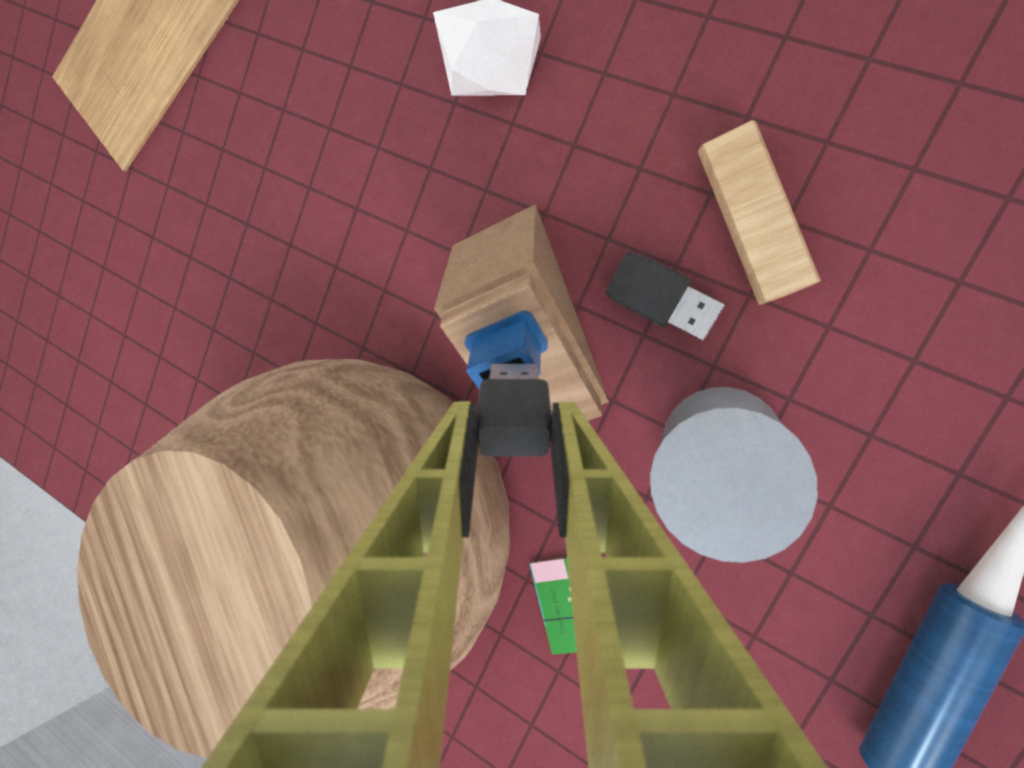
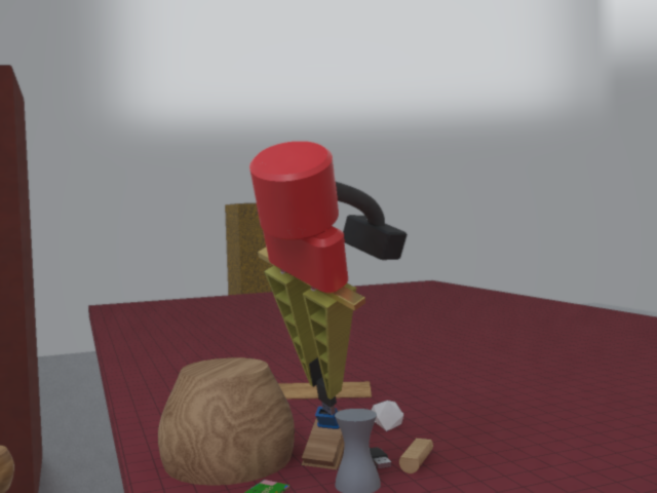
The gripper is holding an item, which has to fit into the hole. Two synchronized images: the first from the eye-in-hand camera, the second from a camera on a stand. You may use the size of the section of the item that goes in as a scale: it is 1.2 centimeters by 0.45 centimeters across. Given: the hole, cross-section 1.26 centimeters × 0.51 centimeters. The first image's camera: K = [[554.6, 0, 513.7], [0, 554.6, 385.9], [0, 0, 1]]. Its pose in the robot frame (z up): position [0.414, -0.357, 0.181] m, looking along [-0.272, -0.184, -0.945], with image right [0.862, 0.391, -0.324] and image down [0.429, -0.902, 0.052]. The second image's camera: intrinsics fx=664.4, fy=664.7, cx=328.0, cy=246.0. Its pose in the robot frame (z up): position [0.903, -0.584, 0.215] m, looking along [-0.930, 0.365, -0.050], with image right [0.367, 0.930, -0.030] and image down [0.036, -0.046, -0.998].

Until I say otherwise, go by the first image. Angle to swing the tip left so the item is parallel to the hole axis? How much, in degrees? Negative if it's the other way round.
-2
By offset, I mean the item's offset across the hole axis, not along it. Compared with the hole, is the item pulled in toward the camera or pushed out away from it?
Pulled in
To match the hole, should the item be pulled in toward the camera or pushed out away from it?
Pushed out
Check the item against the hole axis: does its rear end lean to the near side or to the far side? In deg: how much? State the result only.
10 deg to the near side
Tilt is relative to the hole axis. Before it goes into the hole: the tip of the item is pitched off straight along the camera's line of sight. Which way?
Away from the lens
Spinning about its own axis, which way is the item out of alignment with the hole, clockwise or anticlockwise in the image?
It's out clockwise.
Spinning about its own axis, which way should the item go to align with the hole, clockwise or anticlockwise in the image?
It should go anticlockwise.
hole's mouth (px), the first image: (503,372)
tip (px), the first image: (514,371)
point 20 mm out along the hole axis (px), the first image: (498,422)
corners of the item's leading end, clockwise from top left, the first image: (491,363), (537,363), (537,379), (491,379)
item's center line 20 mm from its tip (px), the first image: (514,410)
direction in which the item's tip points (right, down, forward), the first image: [0.00, -0.47, 0.88]
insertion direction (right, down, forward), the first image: [0.05, -0.62, 0.78]
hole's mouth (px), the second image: (325,411)
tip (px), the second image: (329,410)
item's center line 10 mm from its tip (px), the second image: (327,402)
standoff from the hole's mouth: 2.0 mm
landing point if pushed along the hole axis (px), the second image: (329,411)
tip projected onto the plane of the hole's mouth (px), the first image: (514,366)
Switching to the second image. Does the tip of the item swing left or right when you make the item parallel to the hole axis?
right
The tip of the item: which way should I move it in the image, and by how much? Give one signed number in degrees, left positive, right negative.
-10°
